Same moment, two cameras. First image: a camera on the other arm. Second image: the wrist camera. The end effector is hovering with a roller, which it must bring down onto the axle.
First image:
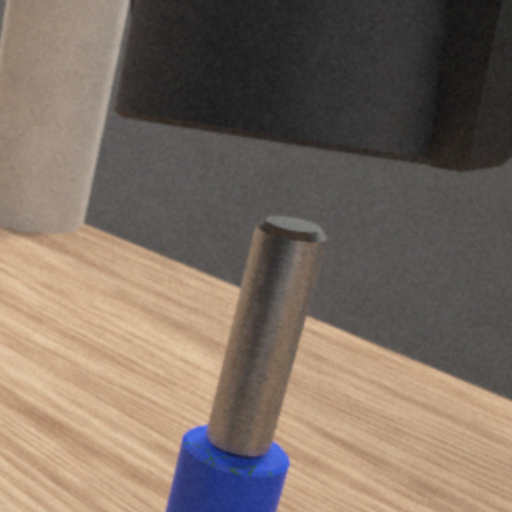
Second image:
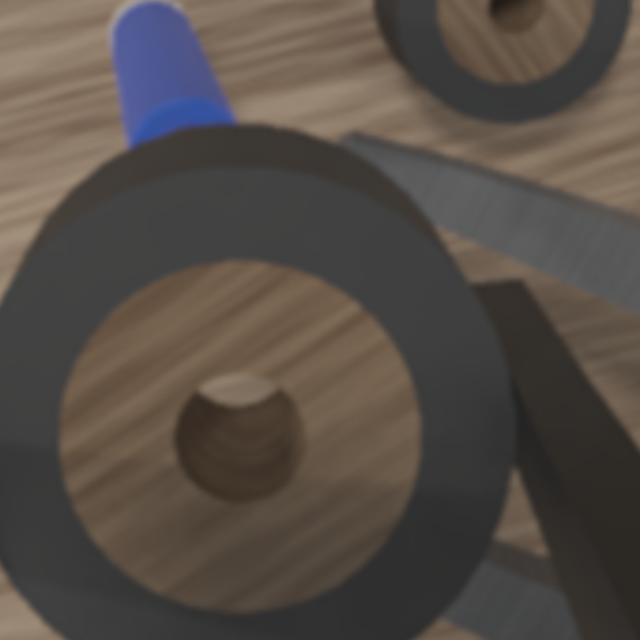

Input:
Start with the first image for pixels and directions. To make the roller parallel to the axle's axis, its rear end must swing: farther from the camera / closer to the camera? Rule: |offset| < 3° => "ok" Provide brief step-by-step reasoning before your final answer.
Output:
If it were straight, the roller would be seen about 81° from end-on
It's seen about 90° from end-on
Its rear end leans 90 - 81 = 9° farther from the camera, so its leading end points closer to the camera
Final answer: closer
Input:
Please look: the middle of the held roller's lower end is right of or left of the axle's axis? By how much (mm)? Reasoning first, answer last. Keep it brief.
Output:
Leading end at (288, 142), axle at (293, 223)
Gap along the axis ≈ 11.5 mm
Pushed straight on, it lands at (267, 224)
Its miss has a component of 24.6 px left
Scale that way ≈ 7.42 px/mm
Offset = 24.6 / 7.42 = 3.3 mm
Final answer: left, 3.3 mm
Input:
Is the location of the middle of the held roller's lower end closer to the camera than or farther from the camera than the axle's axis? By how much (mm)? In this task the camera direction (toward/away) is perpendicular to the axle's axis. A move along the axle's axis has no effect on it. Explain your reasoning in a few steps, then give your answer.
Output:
The first image: leading end at (288, 142), axle at (293, 223)
The second image: leading end at (236, 350), axle at (220, 259)
Let g be the gap along the axis, d the offset away from the first image's camera, and s the offset to the right in the first image
s ≈ -3.3 mm
In the first image it looks 10.4 mm out along the axis: 0.97 g + 0.23 d = 10.4
In the second image it looks 9.0 mm out along the axis: 0.42 g - 0.79 d - 0.46 s = 9.0
Solving: g = 11.5 mm, d = -3.3 mm
Final answer: closer, 3.3 mm
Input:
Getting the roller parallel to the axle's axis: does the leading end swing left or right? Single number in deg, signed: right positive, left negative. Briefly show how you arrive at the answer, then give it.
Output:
Leading end at (288, 142)
10 mm back along its center line: (305, 66)
If it were straight, that would be at (307, 66)
The difference has a component of 1.6 px left
At about 7.88 px/mm, that's 1.6 / 7.88 = 0.2 mm
Its rear end leans asin(0.2 / 10) = 1° that way, so its leading end points right
Final answer: -1
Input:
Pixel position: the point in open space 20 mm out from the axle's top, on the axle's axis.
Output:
(330, 79)
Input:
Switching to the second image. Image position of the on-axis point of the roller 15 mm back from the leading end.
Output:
(239, 417)
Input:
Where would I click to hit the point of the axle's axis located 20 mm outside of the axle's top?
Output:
(247, 346)
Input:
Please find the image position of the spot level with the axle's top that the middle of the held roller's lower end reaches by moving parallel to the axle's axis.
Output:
(222, 300)
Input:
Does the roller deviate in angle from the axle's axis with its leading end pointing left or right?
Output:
right
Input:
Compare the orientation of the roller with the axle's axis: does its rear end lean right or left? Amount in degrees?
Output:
left, 6°
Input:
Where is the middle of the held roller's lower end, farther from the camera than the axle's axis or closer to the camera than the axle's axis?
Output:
farther
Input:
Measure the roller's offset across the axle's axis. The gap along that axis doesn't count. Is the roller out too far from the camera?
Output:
Yes
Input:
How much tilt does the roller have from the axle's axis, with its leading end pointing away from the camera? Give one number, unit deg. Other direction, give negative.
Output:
7
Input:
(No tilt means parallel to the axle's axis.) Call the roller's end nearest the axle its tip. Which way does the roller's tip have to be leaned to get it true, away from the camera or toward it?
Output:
Toward
